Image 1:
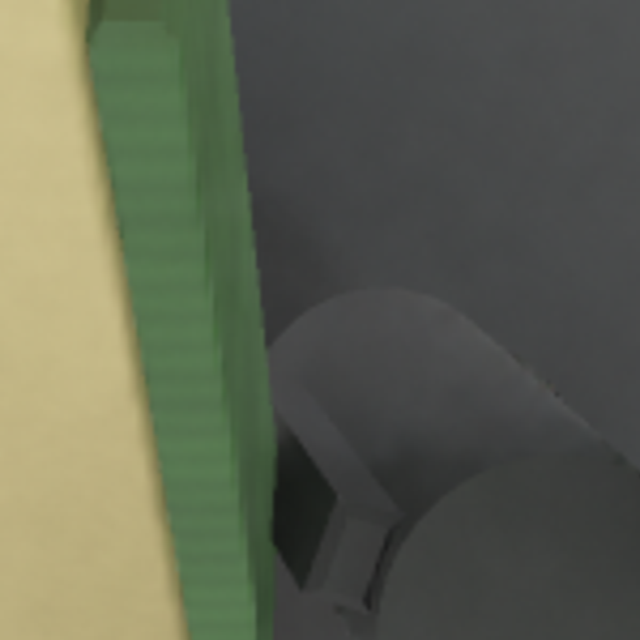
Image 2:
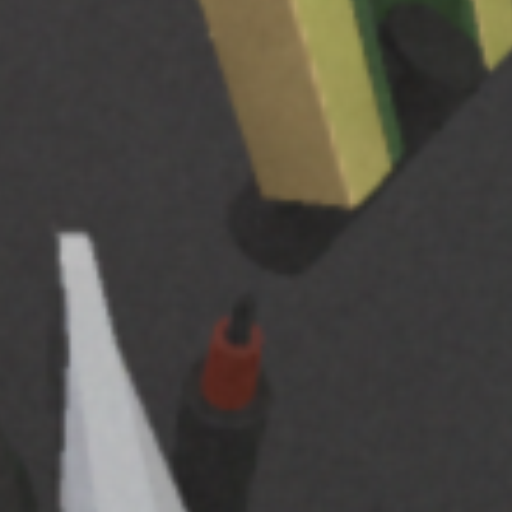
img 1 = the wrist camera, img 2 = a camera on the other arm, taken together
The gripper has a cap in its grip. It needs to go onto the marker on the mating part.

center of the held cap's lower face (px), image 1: (378, 420)
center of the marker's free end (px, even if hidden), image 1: (416, 415)
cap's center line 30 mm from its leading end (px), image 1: (529, 600)
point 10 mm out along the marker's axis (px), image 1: (390, 398)
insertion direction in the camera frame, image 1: [0.10, 0.03, 0.99]
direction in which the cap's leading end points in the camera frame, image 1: [-0.22, -0.27, 0.94]
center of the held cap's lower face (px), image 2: (268, 235)
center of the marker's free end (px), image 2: (245, 298)
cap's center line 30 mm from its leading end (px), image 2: (420, 64)
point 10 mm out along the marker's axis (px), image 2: (255, 249)
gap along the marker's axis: 13.9 mm
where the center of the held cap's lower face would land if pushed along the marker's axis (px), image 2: (254, 304)
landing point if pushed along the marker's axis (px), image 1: (415, 442)

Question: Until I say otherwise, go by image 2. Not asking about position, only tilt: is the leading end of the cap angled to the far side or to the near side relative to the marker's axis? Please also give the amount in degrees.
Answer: near side, 9°

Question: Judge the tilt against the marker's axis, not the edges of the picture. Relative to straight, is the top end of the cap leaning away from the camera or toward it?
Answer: It leans 9 degrees away from the camera.

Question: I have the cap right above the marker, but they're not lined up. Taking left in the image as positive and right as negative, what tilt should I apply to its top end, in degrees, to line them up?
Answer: 23°

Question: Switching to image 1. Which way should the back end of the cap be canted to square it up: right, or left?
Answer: It should be canted left.
